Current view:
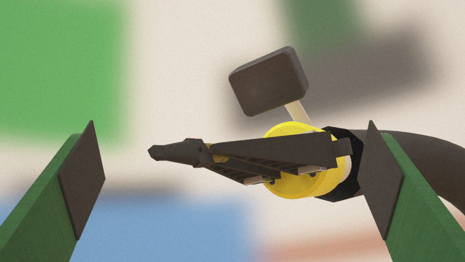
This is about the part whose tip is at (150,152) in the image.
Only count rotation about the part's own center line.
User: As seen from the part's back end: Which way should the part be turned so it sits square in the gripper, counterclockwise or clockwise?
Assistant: counterclockwise
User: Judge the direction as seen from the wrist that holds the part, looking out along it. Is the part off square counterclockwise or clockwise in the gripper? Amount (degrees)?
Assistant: clockwise, 22 degrees
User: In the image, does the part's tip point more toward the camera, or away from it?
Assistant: toward
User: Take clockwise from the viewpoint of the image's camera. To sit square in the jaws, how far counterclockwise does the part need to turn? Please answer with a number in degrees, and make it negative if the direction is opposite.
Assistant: -22
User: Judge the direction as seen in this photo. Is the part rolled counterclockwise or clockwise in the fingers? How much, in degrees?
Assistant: counterclockwise, 22 degrees
